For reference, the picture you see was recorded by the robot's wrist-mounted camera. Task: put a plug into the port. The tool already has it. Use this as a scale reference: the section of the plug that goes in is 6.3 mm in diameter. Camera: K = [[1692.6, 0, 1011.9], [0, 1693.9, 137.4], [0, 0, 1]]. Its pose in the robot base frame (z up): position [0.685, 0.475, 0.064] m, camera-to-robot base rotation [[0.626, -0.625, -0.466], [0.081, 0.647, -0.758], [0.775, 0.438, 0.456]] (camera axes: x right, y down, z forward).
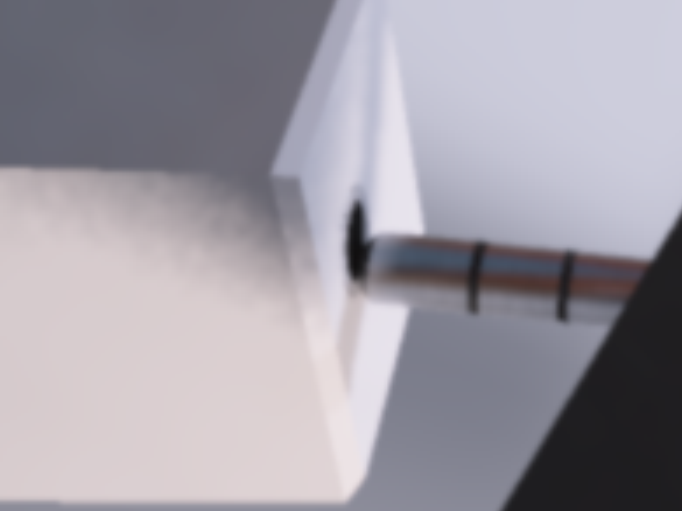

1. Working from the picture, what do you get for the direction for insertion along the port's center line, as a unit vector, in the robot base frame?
[-0.54, 0.00, -0.84]
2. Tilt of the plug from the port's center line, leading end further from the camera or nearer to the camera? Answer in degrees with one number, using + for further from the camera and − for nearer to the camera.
-1
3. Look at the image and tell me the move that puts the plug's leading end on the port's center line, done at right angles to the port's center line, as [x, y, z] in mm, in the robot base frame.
[2.8, 0.4, -1.8]
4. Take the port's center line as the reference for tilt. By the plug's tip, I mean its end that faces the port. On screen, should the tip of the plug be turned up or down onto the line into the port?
down
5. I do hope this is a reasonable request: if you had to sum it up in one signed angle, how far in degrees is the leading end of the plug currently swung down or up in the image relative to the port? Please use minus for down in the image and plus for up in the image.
+5°
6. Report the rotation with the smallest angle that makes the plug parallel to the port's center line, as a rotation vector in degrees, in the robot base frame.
[2, 4, -1]
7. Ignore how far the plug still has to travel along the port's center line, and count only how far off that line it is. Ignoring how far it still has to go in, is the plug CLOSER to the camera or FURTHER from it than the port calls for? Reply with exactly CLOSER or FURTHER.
FURTHER
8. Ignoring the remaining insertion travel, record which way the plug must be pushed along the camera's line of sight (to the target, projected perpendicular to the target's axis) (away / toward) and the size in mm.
Toward, 2.6 mm
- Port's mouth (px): [355, 241]
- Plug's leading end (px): [365, 266]
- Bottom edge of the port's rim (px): [353, 282]
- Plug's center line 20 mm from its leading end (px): [603, 289]
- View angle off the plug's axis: 78°
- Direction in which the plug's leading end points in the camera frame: [-0.98, -0.11, -0.14]
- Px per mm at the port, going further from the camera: 3.0
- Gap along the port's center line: 0.3 mm
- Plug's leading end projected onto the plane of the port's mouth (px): [361, 266]
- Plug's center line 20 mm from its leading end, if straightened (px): [604, 270]
